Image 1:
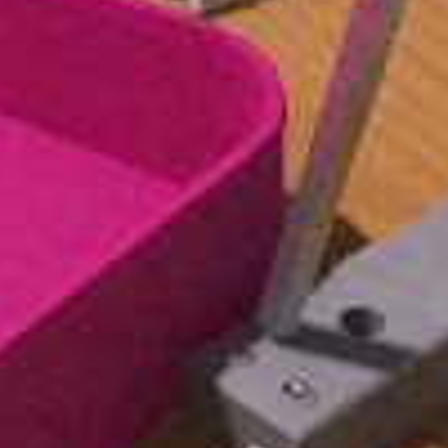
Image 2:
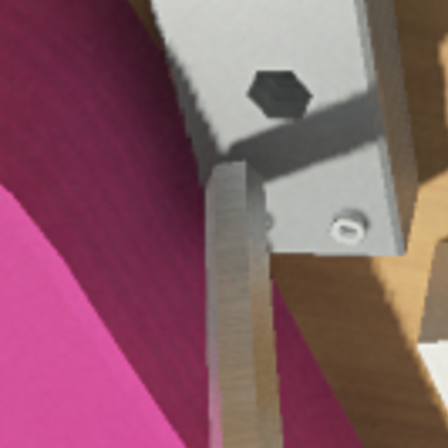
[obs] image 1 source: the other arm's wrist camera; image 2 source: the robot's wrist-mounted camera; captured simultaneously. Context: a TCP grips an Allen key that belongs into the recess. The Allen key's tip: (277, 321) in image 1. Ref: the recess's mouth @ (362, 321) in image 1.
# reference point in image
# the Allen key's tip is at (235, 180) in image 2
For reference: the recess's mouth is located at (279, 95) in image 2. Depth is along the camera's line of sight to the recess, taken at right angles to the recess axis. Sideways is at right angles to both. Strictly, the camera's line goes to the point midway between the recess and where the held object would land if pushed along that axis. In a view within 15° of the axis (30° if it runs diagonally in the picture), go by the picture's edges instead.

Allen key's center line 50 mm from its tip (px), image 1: (367, 42)
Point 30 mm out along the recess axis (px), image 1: (373, 134)
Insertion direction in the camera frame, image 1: [0.04, 0.82, 0.57]
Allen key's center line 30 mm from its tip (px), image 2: (243, 400)
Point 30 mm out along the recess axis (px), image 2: (201, 315)
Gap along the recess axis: 2 mm
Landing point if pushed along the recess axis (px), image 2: (239, 168)
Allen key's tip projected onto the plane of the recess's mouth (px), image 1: (277, 331)

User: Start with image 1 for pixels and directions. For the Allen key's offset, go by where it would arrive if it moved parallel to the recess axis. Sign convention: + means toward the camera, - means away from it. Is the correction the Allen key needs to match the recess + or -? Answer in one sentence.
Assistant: The correction is -.

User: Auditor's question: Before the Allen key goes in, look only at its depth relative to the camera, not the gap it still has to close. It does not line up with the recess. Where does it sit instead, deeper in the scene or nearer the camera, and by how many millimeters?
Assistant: Nearer the camera, 3 mm

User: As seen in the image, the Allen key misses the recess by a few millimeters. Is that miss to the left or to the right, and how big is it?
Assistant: To the left, 11 mm

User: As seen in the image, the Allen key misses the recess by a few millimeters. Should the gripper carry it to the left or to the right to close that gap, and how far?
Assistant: To the right, 11 mm

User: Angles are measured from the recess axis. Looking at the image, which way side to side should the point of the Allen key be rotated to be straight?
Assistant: Right

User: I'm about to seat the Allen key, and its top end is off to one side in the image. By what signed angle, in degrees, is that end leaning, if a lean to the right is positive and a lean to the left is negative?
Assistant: 11°

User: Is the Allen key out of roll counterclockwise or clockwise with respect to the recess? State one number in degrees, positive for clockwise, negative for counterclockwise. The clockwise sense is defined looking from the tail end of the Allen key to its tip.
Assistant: +1

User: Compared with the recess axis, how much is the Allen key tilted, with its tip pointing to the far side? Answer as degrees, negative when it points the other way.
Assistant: +11

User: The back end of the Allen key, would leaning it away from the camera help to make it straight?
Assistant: Yes
